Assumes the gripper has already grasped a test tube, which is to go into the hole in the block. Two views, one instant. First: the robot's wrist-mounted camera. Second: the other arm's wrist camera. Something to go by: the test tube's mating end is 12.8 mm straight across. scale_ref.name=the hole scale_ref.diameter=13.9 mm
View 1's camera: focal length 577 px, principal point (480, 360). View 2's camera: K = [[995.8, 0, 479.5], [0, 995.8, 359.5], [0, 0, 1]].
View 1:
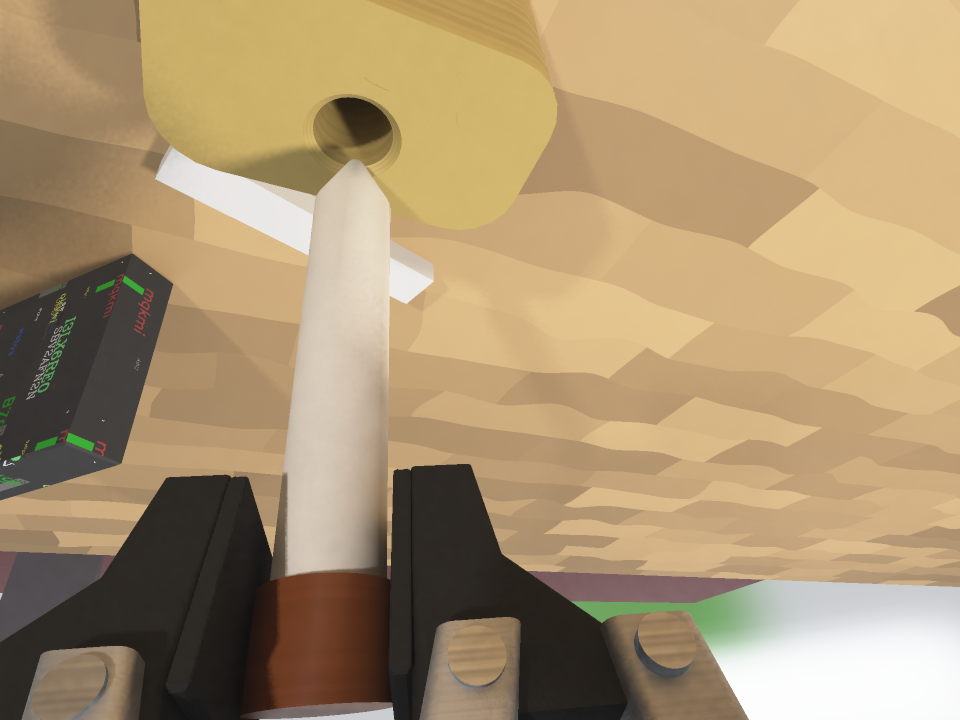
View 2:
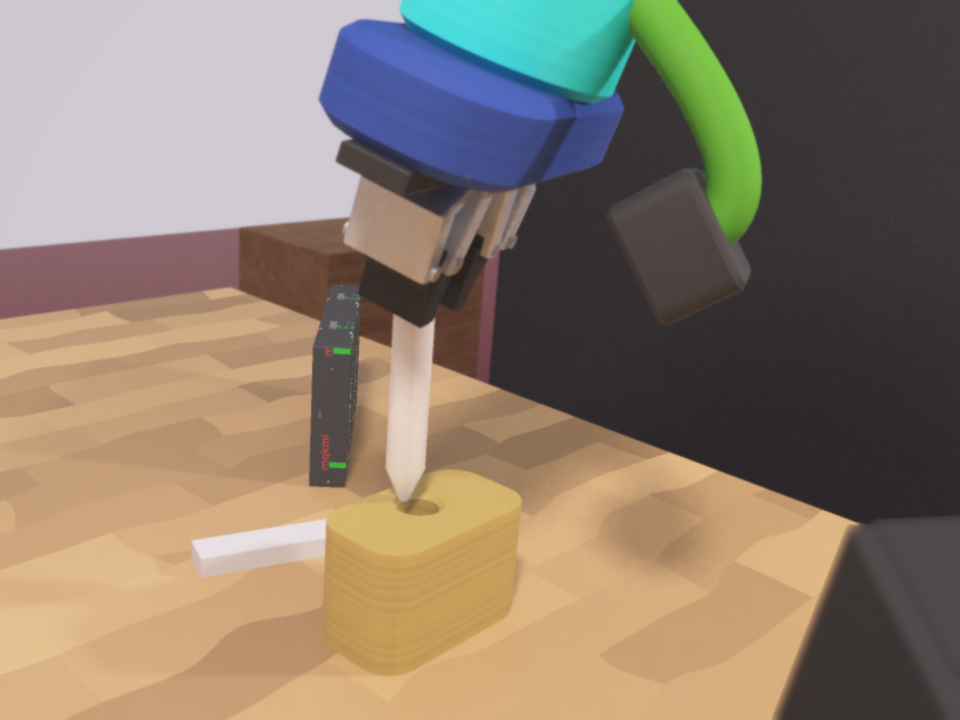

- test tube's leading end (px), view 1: (355, 166)
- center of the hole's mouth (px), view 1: (353, 139)
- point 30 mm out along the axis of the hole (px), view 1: (344, 264)
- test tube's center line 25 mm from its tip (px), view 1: (349, 267)
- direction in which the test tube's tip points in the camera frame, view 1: [-0.08, -0.83, 0.56]
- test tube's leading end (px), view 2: (403, 499)
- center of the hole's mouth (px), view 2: (418, 504)
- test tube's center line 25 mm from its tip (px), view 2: (407, 428)
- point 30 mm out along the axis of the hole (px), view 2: (424, 418)
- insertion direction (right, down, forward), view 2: [-0.08, 0.95, 0.30]
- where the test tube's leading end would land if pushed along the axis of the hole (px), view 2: (403, 499)
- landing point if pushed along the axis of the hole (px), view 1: (355, 166)
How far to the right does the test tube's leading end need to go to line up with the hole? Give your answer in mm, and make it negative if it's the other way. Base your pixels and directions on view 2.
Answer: 5.1
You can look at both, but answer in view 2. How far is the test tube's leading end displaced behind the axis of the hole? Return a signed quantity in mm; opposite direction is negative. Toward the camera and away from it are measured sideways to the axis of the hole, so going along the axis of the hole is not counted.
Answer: 2.5
